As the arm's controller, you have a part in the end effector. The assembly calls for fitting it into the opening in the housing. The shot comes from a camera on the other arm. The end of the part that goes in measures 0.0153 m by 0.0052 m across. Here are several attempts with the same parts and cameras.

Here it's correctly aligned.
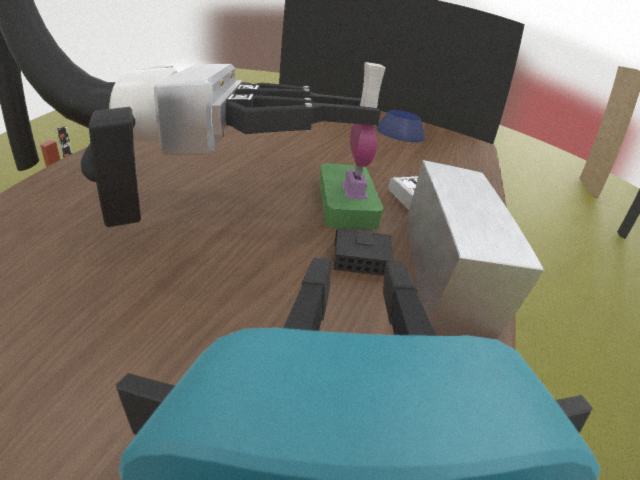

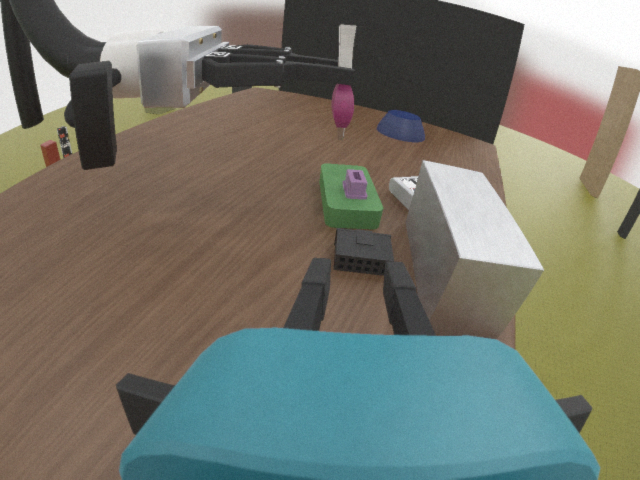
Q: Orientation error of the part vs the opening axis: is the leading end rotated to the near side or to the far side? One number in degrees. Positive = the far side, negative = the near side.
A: -6
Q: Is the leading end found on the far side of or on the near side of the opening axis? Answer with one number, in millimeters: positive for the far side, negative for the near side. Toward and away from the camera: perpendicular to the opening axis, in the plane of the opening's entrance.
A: 4.8
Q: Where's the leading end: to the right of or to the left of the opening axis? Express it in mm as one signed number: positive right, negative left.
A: -18.6
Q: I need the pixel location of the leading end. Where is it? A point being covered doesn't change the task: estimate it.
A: (339, 138)
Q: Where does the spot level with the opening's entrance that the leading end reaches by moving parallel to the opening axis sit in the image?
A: (335, 170)

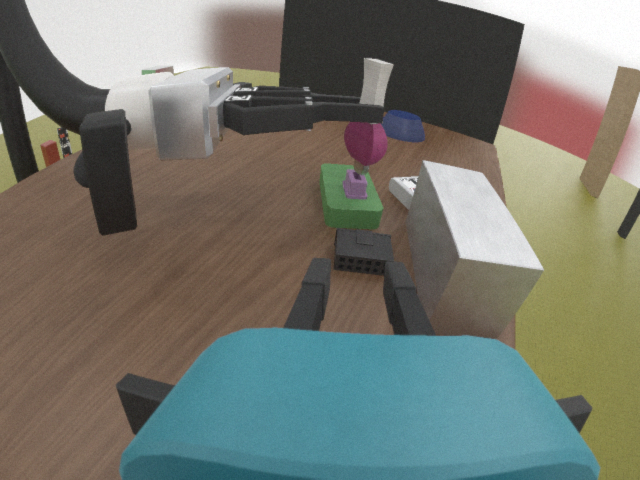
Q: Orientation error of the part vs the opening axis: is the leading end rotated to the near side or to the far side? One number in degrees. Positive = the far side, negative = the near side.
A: 2
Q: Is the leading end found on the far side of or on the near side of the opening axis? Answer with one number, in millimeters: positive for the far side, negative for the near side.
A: -5.8
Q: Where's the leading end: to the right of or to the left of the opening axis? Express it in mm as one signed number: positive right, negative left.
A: 1.5
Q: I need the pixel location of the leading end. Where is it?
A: (359, 172)
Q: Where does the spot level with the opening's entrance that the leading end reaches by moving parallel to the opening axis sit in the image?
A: (358, 179)

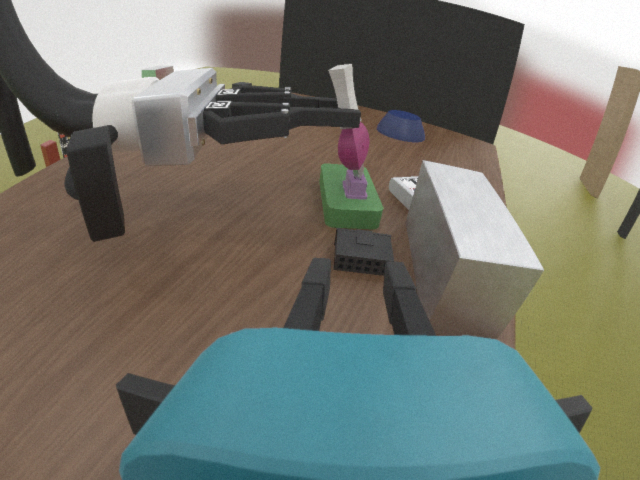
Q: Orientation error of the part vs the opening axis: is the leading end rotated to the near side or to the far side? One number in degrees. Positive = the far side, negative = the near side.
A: 4
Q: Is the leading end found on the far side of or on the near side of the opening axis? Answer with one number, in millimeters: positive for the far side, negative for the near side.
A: -3.6
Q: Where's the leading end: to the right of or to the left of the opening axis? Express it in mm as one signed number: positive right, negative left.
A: 2.2
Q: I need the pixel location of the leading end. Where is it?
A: (359, 176)
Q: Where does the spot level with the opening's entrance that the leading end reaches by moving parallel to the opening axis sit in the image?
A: (359, 178)
